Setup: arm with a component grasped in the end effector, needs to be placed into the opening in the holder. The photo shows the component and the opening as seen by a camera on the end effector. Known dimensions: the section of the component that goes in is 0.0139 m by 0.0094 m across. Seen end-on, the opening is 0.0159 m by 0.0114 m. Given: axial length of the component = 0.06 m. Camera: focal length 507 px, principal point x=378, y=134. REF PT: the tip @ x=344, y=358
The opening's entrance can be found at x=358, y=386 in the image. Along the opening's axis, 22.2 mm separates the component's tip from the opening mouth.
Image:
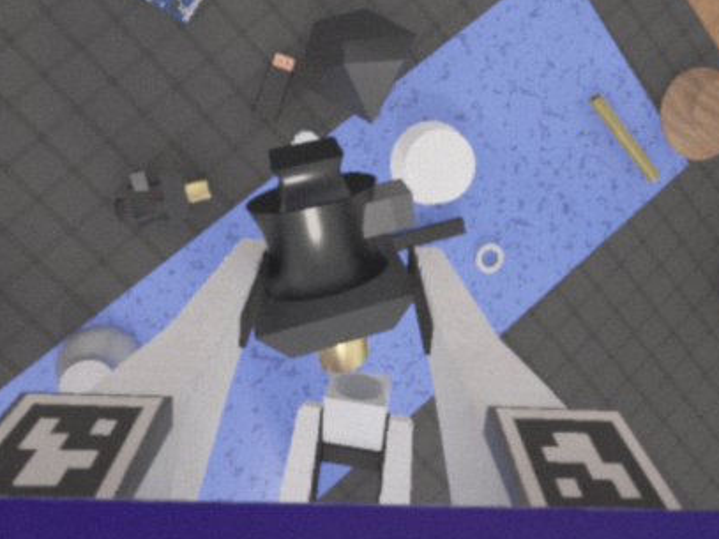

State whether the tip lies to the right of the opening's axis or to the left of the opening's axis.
Left
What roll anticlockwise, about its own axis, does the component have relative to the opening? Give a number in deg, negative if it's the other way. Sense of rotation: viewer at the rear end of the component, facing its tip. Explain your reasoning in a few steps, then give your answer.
Across its tip, its midline runs from x=320, y=365 to x=367, y=351
Matched to the opening, that would run from x=320, y=358 to x=368, y=358
So it's rolled about 22° anticlockwise
=> +22
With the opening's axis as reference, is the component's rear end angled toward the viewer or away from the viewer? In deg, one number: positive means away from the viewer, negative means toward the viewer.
-9
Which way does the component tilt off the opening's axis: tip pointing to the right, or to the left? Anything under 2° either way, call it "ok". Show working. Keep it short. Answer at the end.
Tip at x=344, y=358
50 mm back along its center line: x=312, y=193
If it were straight, that would be at x=356, y=180
The difference has a component of 40.4 px to the left
At about 4.2 px/mm, that's 40.4 / 4.2 = 9.6 mm
Its rear end leans asin(9.6 / 50) = 11° that way, so its tip points to the right
=> Right
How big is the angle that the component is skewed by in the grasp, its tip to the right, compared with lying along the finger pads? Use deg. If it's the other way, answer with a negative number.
+11
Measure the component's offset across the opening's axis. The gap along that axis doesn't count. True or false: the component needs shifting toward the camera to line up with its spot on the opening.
False
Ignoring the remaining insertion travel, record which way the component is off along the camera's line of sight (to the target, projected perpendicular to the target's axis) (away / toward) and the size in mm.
Toward, 17.2 mm
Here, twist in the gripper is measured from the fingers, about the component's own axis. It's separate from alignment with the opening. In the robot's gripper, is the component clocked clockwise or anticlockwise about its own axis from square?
Anticlockwise
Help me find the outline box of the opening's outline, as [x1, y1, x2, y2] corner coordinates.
[333, 373, 383, 400]
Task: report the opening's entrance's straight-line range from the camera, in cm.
17.6 cm
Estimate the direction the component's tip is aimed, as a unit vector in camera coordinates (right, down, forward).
[0.12, 0.92, 0.36]
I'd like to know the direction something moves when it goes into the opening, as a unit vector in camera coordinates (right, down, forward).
[-0.07, 0.97, 0.22]
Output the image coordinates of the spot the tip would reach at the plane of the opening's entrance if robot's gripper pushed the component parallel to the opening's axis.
x=339, y=429
